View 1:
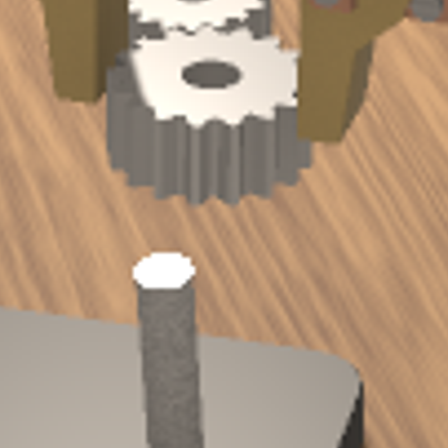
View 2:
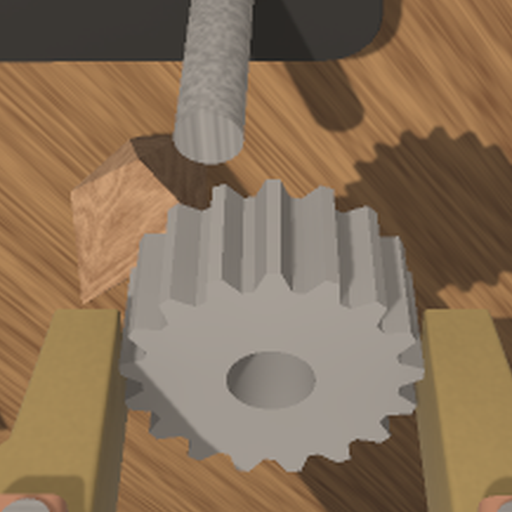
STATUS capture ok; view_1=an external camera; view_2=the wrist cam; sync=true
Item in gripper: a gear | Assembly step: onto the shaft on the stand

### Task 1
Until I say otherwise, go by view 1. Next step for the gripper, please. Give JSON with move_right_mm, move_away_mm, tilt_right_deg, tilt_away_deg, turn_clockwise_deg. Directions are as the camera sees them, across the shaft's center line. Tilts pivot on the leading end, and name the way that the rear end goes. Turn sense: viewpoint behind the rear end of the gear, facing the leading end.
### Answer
{"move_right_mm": -8.4, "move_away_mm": 2.7, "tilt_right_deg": -3, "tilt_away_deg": -4, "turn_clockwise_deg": 0}
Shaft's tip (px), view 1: [164, 271]
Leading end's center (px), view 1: [210, 153]
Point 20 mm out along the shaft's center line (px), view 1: [157, 165]
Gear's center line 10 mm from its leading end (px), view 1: [211, 96]
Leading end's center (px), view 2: [270, 283]
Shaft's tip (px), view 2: [208, 139]
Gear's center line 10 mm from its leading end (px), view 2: [270, 353]
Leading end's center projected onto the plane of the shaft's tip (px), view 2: [276, 138]
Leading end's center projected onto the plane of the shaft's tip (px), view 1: [217, 277]
